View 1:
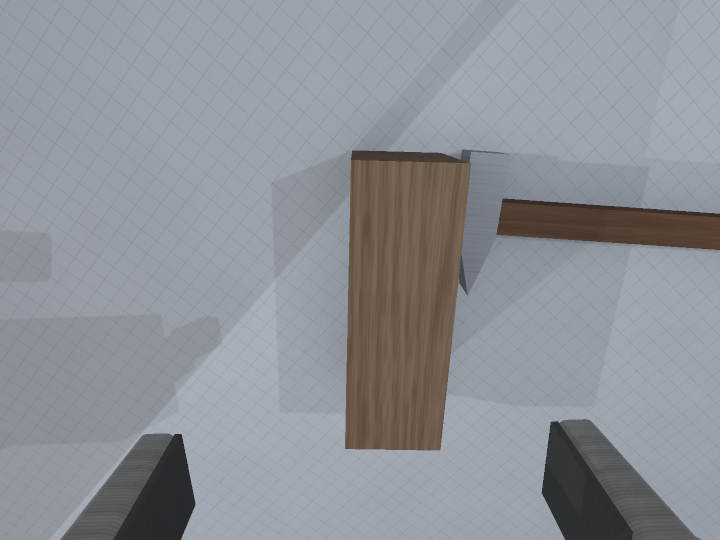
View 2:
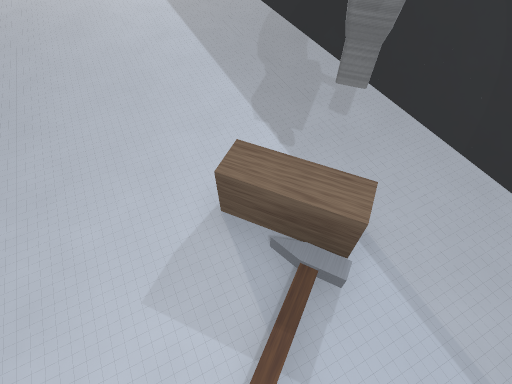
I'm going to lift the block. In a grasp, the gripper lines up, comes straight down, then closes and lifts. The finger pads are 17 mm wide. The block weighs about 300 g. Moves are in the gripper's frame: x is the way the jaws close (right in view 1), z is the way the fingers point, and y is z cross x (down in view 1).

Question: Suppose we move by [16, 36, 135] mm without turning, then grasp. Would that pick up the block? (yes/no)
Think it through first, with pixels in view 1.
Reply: Open fingertips: [326, 327] and [462, 322]
Their height above the table: 50 mm
Way in: clear.
The fingers overlap it by 19 mm from their tips.
Width at the pads: 50 mm
Once gripped, the pads press on it head-on.
Weight: about 300 g
Center of mass: [394, 294], 11 mm horizontally from the middle of where it's gripped
The pads can hold that.
Answer: yes
